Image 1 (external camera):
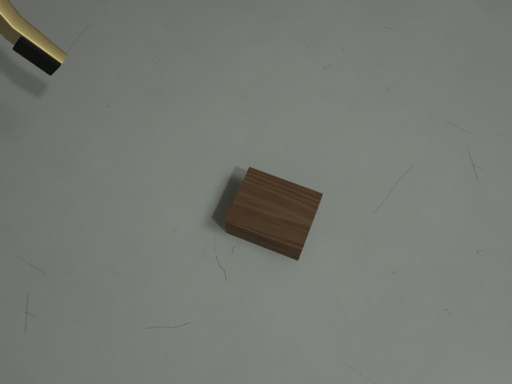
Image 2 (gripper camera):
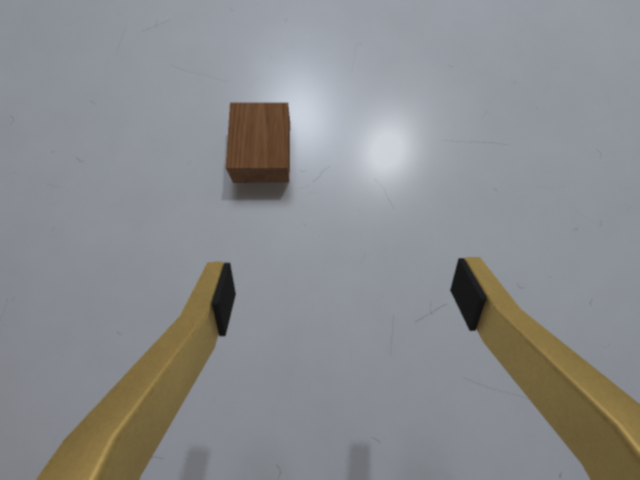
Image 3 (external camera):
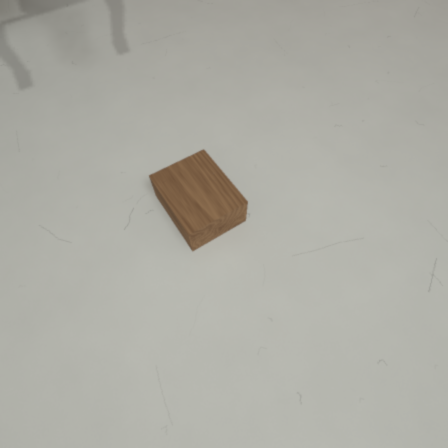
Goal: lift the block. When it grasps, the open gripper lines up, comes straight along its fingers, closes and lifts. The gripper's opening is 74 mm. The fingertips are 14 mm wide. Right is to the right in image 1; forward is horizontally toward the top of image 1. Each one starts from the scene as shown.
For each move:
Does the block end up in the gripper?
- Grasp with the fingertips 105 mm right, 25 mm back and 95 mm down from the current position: No.
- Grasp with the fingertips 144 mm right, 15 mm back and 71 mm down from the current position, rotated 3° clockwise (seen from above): No.
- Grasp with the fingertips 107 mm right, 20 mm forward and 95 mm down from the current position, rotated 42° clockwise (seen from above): No.
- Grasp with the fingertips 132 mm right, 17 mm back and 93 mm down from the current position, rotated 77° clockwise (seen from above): No.
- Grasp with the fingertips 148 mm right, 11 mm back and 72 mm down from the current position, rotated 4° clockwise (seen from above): No.
